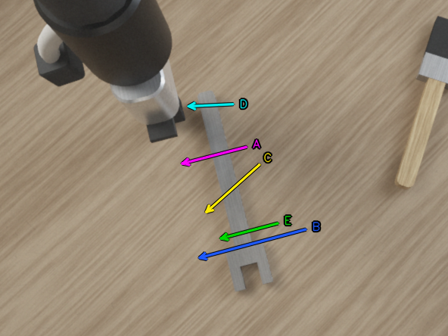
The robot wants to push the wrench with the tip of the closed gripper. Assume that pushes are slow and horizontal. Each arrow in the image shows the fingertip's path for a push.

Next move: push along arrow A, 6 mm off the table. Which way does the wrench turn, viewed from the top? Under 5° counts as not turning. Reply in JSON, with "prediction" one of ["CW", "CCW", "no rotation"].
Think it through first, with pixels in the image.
The push goes from (246, 147) to (182, 163).
In the image, it goes mostly left.
The center of mass is at (231, 196).
The push's line passes above the center of mass.
Pushing left, above the center of mass, turns it counterclockwise.
Answer: {"prediction": "CCW"}
